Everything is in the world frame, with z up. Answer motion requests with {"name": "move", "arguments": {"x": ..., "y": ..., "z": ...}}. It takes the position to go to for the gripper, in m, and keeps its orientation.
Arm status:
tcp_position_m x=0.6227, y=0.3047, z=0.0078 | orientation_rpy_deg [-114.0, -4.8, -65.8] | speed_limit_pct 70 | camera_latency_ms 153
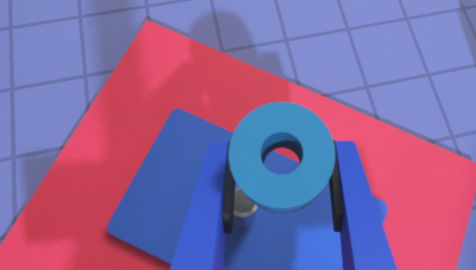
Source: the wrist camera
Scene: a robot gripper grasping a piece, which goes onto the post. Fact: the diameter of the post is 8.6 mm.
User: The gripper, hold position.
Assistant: {"name": "move", "arguments": {"x": 0.6227, "y": 0.3047, "z": 0.0078}}
